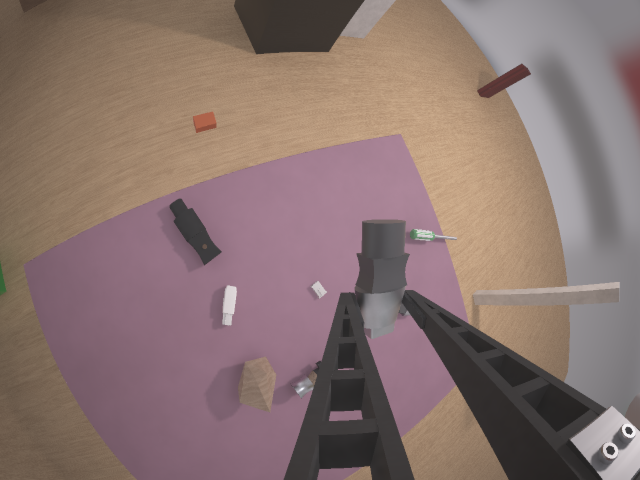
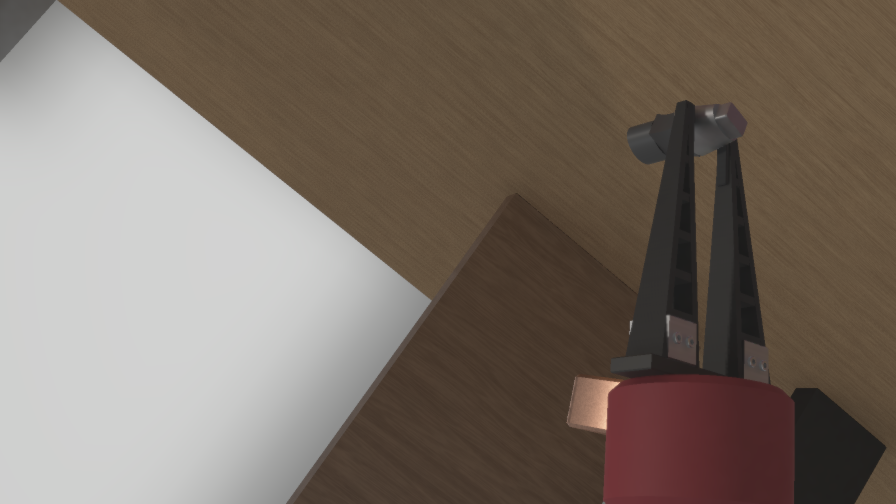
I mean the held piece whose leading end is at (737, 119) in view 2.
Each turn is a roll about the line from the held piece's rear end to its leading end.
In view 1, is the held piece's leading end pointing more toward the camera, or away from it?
away
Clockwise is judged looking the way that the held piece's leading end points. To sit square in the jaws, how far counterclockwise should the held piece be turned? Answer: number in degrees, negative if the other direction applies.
-25
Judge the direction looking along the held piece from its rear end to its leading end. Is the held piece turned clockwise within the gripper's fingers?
no
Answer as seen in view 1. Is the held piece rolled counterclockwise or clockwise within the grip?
counterclockwise
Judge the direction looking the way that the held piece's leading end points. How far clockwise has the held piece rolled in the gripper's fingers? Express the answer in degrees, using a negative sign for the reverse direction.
-25
